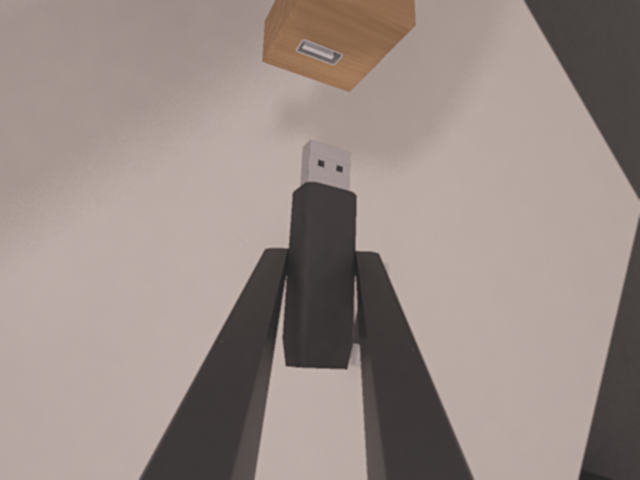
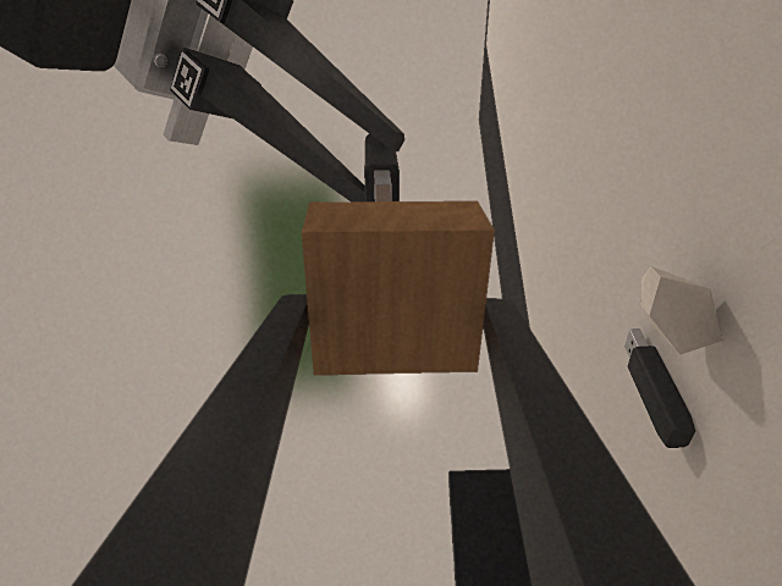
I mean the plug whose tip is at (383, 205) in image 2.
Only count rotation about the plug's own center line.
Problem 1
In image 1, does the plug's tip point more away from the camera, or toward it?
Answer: Away
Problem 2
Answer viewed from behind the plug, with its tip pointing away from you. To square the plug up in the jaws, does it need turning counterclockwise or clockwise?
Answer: Counterclockwise
